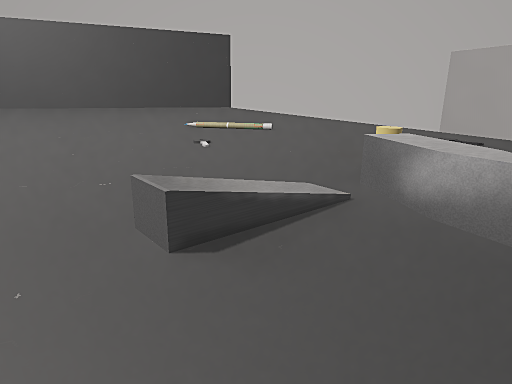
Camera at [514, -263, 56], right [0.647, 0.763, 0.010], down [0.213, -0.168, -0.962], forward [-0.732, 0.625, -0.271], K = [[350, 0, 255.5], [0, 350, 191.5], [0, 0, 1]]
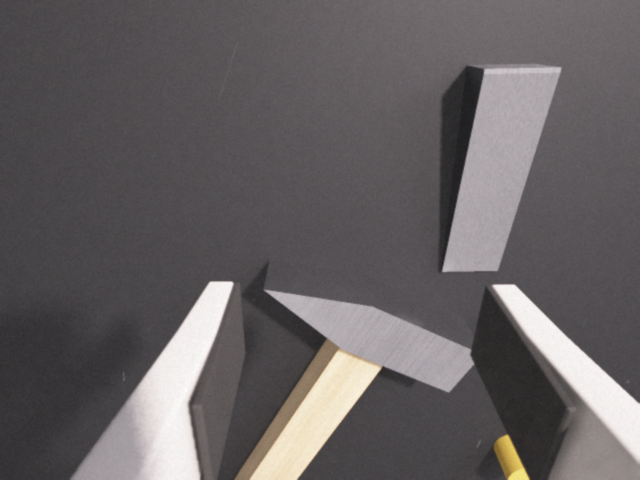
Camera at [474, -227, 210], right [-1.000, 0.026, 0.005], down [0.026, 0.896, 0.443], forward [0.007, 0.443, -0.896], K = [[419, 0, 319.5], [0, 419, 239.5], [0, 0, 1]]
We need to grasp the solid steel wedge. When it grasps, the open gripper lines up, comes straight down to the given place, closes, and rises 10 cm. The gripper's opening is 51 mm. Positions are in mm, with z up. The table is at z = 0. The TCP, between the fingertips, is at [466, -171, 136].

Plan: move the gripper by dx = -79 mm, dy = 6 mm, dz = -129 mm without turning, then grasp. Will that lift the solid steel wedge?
Yes.

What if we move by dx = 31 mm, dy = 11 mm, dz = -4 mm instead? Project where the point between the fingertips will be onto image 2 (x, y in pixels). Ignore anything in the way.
[230, 348]

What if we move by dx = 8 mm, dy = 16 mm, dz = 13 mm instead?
[326, 423]
